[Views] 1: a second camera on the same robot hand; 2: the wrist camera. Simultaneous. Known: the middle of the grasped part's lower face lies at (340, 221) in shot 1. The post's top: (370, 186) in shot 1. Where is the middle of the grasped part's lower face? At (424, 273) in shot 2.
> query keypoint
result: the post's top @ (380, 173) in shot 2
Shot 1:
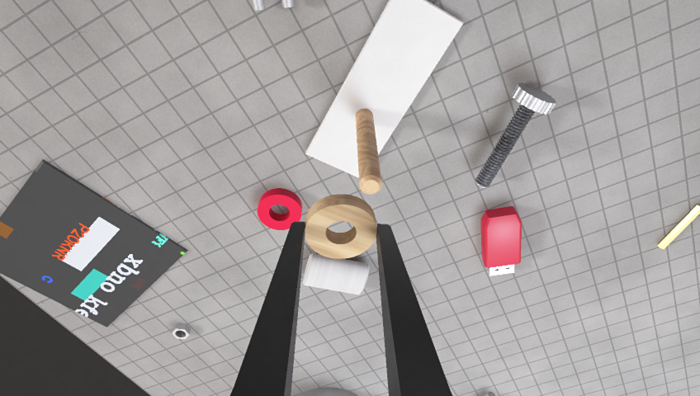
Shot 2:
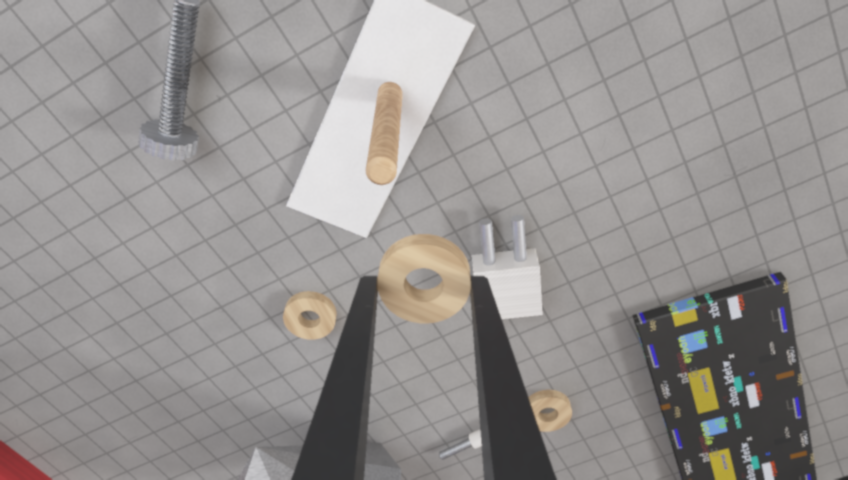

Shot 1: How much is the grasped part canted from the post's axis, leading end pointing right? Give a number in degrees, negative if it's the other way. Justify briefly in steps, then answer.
Leading end at (340, 221)
10 mm back along its center line: (341, 244)
If it were straight, that would be at (340, 242)
The difference has a component of 1.2 px right
At about 3.51 px/mm, that's 1.2 / 3.51 = 0.3 mm
Its rear end leans asin(0.3 / 10) = 2° that way, so its leading end points left
Final answer: -2
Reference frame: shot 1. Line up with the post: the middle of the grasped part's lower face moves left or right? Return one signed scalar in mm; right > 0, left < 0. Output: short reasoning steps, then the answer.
Leading end at (340, 221), post at (370, 186)
Gap along the axis ≈ 33.7 mm
Pushed straight on, it lands at (340, 164)
Its miss has a component of 29.3 px left
Scale that way ≈ 2.74 px/mm
Offset = 29.3 / 2.74 = 10.7 mm
Final answer: +10.7
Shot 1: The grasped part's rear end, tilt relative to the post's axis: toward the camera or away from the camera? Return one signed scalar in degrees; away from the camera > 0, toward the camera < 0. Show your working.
Leading end at (340, 221)
10 mm back along its center line: (341, 244)
If it were straight, that would be at (340, 242)
The difference has a component of 1.4 px away from the camera
At about 2.7 px/mm, that's 1.4 / 2.7 = 0.5 mm
Its rear end leans asin(0.5 / 10) = 3° that way, so its leading end points toward the camera
Final answer: +3
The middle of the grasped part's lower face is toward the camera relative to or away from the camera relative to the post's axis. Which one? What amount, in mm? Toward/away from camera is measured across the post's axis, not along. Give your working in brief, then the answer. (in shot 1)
Shot 1: leading end at (340, 221), post at (370, 186)
Shot 2: leading end at (424, 273), post at (380, 173)
Let g be the gap along the axis, d the offset away from shot 1's camera, and s the offset to the right in shot 1
s ≈ -10.7 mm
In shot 1 it looks 9.6 mm out along the axis: 0.55 g + 0.83 d + 0.05 s = 9.6
In shot 2 it looks 21.8 mm out along the axis: 0.45 g - 0.87 d + 0.2 s = 21.8
Solving: g = 33.7 mm, d = -10.1 mm
Final answer: 10.1 mm toward
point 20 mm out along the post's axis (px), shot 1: (373, 219)
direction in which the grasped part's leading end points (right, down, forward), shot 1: [-0.05, -0.61, 0.79]
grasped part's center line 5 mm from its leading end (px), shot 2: (423, 284)
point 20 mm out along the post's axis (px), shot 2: (376, 210)
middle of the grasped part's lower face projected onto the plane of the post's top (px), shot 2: (424, 203)
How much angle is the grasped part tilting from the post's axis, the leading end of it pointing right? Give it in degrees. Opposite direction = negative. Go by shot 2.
+2
